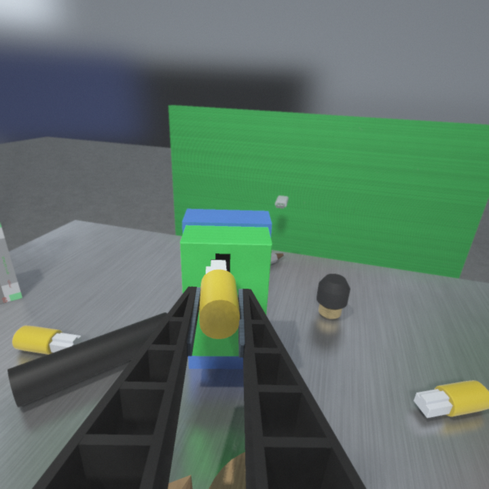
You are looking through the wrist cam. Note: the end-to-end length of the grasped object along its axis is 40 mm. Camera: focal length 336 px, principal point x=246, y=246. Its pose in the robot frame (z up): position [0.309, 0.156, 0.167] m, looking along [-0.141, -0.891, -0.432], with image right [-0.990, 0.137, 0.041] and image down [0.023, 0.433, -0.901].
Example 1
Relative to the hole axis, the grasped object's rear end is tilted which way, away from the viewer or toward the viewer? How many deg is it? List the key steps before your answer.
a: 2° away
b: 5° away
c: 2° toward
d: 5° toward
If it were straight, the grasped object would be seen about 30° from end-on
It's seen about 25° from end-on
Its rear end leans 30 - 25 = 5° toward the viewer, so its leading end points away from the viewer
So: d
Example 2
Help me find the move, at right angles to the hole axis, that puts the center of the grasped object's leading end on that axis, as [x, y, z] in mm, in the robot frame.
[-2.1, 0.2, 0.2]
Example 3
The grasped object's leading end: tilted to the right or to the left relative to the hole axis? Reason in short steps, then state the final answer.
Leading end at x=217, y=271
30 mm back along its center line: x=219, y=305
If it were straight, that would be at x=214, y=310
The difference has a component of 4.3 px to the right
At about 2.62 px/mm, that's 4.3 / 2.62 = 1.6 mm
Its rear end leans asin(1.6 / 30) = 3° that way, so its leading end points to the left
So: left
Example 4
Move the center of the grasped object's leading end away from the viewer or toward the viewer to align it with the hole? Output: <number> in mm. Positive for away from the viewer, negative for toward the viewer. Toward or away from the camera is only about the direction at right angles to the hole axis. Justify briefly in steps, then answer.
Leading end at x=217, y=271, hole at x=222, y=264
Gap along the axis ≈ 6.2 mm
Pushed straight in, it lands at x=218, y=265
Its miss has a component of 0.5 px away from the viewer
Scale that way ≈ 1.82 px/mm
Offset = 0.5 / 1.82 = 0.3 mm
So: -0.3
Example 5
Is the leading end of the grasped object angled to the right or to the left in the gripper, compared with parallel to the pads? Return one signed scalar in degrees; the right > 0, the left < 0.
-3
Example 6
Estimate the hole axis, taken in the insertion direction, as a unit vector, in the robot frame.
[-0.10, -0.99, 0.00]
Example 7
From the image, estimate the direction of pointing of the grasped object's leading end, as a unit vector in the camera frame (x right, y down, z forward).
[-0.09, -0.36, 0.93]
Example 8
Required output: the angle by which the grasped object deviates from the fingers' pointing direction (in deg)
6
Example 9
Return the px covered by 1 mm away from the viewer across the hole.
1.8
